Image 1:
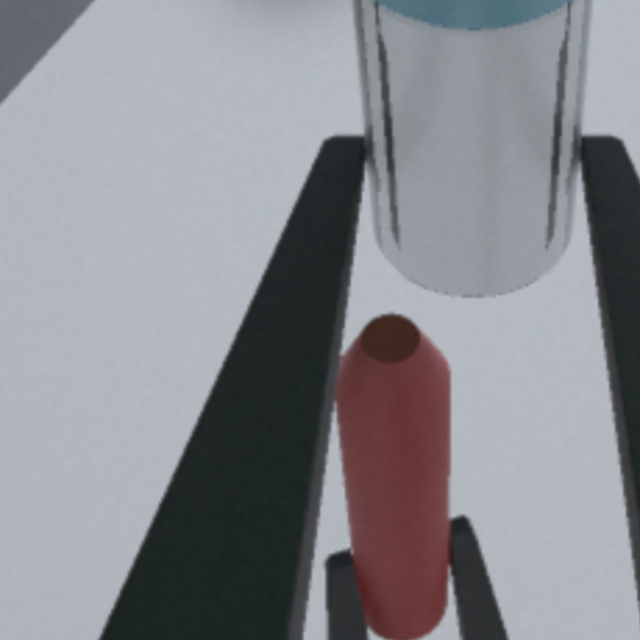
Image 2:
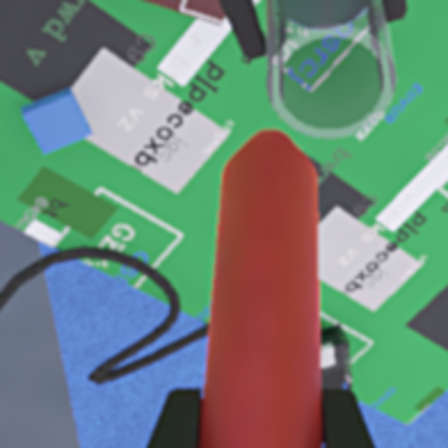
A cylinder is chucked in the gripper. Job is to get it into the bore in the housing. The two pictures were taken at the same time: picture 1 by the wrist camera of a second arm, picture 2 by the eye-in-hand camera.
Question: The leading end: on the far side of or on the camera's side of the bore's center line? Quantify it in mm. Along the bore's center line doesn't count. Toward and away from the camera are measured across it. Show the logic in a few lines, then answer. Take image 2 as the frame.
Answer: Image 2: leading end at (270, 147), bore at (331, 84)
Image 1: leading end at (390, 337), bore at (473, 218)
Let g be the gap along the axis, d the offset away from image 2's camera, and s the offset to the right in image 2
s ≈ -11.5 mm
In image 2 it looks 9.7 mm out along the axis: 0.54 g + 0.84 d + 0.05 s = 9.7
In image 1 it looks 15.9 mm out along the axis: 0.65 g - 0.74 d - 0.18 s = 15.9
Solving: g = 20.3 mm, d = -0.8 mm
Answer: Camera's side, 0.8 mm

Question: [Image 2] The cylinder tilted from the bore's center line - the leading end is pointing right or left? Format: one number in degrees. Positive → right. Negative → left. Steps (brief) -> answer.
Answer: Leading end at (270, 147)
50 mm back along its center line: (263, 355)
If it were straight, that would be at (271, 355)
The difference has a component of 7.4 px left
At about 6.94 px/mm, that's 7.4 / 6.94 = 1.1 mm
Its back end leans asin(1.1 / 50) = 1° that way, so its leading end points right
Answer: 1

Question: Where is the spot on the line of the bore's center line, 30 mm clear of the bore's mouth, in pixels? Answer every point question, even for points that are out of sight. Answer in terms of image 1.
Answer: (473, 356)

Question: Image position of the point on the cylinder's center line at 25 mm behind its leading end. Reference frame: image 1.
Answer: (395, 436)

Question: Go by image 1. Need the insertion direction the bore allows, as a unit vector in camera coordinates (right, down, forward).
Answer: [0.00, -0.69, -0.72]

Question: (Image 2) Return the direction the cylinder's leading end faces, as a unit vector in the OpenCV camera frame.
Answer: [0.01, -0.75, 0.67]

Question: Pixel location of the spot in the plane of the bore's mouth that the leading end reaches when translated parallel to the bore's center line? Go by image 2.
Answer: (270, 83)

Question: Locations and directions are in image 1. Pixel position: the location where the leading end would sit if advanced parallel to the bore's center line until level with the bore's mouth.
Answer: (382, 241)
